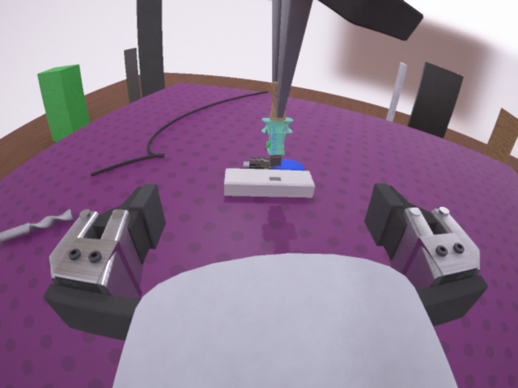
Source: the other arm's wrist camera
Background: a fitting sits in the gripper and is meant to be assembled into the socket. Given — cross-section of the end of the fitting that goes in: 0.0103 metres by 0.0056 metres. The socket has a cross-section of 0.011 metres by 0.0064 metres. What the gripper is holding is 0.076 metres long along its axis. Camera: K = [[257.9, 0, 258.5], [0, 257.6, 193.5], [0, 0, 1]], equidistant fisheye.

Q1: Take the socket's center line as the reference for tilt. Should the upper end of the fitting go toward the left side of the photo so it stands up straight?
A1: No

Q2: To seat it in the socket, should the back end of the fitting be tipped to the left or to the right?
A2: right

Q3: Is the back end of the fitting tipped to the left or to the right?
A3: left

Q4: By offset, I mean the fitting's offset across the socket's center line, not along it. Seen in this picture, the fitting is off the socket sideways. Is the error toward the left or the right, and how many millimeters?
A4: Toward the left, 1.8 mm

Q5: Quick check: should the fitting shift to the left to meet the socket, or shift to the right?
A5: It should shift to the right.

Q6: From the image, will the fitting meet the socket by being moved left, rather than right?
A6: No
